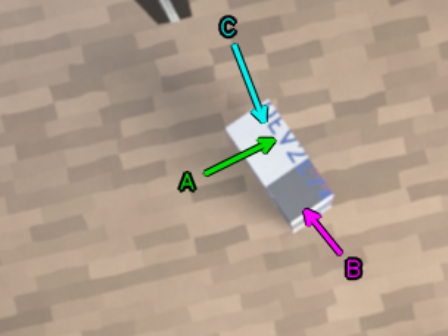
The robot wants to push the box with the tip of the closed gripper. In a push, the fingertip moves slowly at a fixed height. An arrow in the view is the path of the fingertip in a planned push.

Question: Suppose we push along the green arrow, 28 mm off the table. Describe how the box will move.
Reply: It slides, and turns clockwise by about 45° (seen from above).

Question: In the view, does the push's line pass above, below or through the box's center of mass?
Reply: Above it

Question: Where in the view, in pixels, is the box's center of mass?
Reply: (281, 170)
